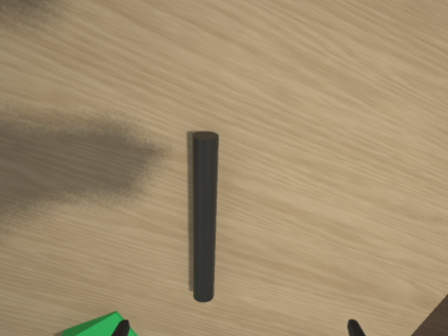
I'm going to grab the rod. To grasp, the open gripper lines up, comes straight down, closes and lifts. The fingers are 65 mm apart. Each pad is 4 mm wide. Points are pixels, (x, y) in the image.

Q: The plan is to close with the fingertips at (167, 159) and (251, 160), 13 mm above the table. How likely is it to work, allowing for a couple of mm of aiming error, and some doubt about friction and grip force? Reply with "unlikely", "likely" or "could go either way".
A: could go either way
